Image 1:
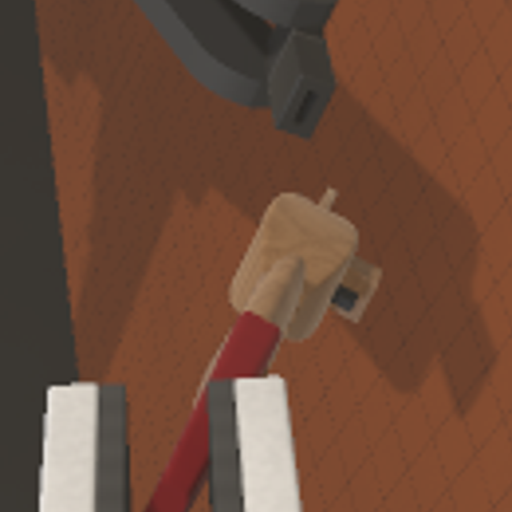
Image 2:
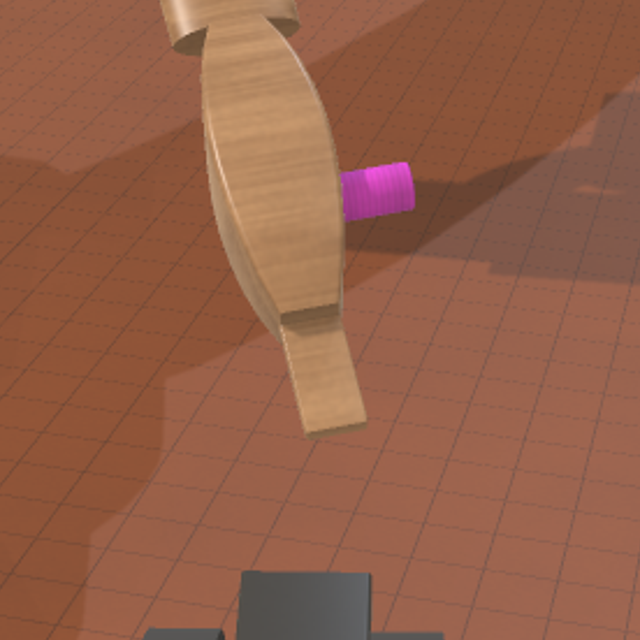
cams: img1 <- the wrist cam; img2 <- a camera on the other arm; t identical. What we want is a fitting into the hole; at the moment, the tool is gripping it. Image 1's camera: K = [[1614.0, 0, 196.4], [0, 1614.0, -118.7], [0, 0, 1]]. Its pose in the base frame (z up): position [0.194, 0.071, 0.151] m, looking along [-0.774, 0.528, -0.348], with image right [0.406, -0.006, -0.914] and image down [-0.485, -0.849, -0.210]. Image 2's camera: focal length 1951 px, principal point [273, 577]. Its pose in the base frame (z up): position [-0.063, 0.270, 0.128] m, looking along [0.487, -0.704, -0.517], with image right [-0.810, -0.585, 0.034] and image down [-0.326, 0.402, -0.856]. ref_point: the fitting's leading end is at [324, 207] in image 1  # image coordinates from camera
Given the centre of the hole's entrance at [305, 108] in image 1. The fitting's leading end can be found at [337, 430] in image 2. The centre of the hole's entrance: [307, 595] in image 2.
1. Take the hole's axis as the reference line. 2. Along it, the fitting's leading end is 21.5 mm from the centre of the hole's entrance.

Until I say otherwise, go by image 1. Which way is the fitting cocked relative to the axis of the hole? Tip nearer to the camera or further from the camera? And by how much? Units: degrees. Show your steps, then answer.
Tip at [324, 207]
50 mm back along its center line: [264, 322]
If it were straight, that would be at [378, 489]
The difference has a component of 152.1 px nearer to the camera
At about 7.82 px/mm, that's 152.1 / 7.82 = 19.5 mm
Its rear end leans asin(19.5 / 50) = 23° that way, so its tip points further from the camera
Answer: further, 23 deg
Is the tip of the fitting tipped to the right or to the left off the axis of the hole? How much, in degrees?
right, 9 deg
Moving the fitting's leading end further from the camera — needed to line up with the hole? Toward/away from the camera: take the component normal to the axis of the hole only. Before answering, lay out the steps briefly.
Image 1: tip at [324, 207], hole at [305, 108]
Image 2: tip at [337, 430], hole at [307, 595]
Let g be the gap along the axis, d the offset away from image 1's camera, and s the offset to the right in image 1
s ≈ 0.0 mm
In image 1 it looks 13.0 mm out along the axis: 0.52 g + 0.85 d = 13.0
In image 2 it looks 14.0 mm out along the axis: 0.69 g - 0.37 d - 0.63 s = 14.0
Solving: g = 21.5 mm, d = 2.2 mm
Answer: no
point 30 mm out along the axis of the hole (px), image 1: [329, 232]
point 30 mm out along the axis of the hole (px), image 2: [319, 359]
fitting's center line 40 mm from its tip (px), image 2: [245, 69]
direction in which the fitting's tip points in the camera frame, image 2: [0.20, 0.88, -0.44]
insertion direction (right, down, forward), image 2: [-0.05, 0.68, -0.73]
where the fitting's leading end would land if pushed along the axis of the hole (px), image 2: [329, 607]
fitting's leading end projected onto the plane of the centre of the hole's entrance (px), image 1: [308, 120]
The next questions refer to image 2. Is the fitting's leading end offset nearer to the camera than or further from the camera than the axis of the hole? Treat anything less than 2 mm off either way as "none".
none
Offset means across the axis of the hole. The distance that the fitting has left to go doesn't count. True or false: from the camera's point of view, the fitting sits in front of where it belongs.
False
